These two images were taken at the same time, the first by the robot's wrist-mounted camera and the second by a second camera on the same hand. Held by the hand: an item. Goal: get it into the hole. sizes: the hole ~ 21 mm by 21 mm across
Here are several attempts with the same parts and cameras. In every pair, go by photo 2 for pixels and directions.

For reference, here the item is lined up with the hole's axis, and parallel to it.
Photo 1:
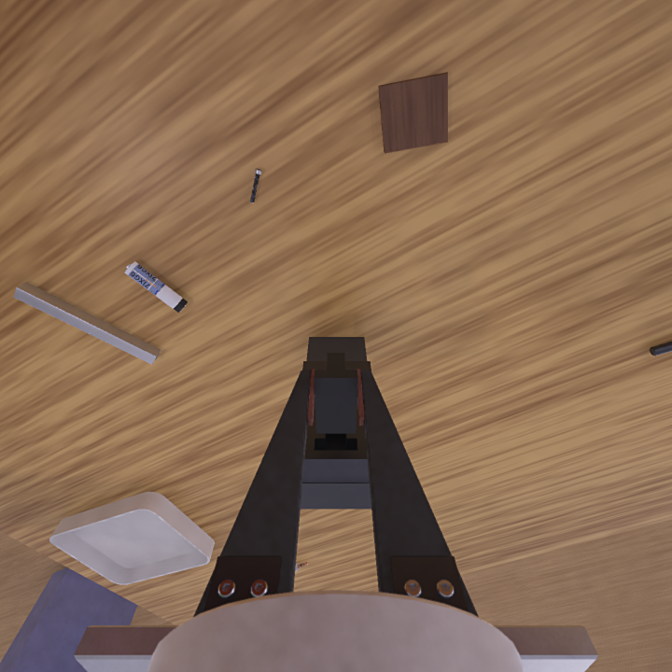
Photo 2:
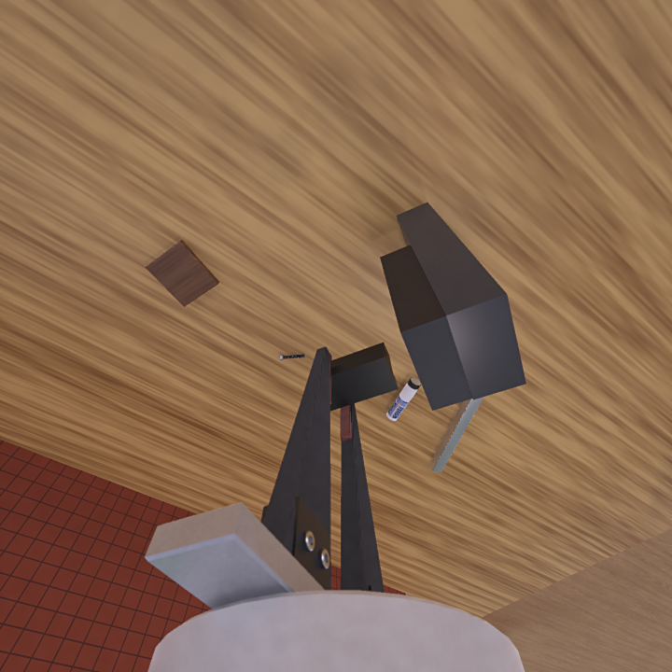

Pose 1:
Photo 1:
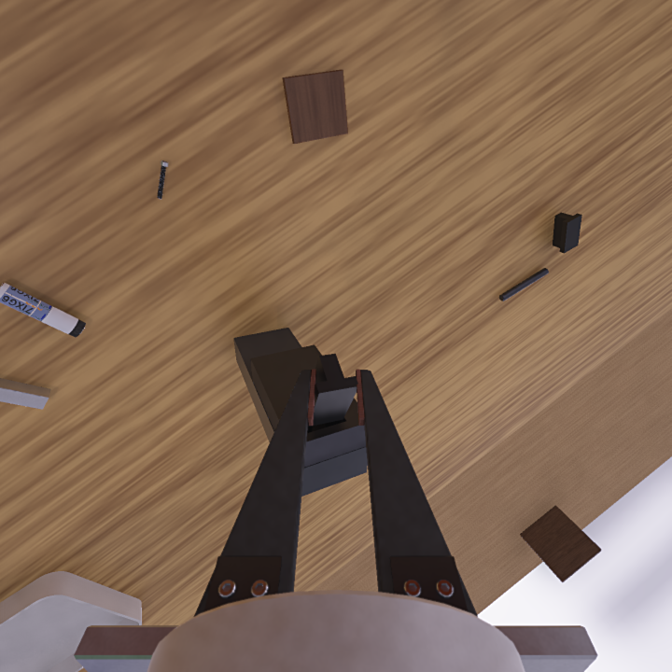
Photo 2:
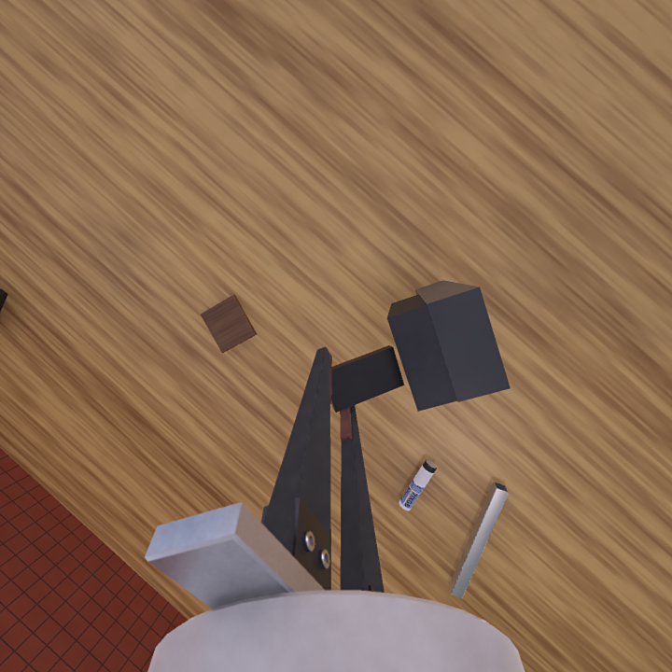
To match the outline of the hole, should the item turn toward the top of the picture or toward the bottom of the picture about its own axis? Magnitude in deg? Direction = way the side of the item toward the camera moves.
5 deg up

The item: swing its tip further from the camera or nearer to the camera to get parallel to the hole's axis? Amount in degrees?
22 deg nearer

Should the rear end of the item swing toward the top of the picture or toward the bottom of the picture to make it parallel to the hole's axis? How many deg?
4 deg up

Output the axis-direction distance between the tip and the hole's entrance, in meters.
0.0055
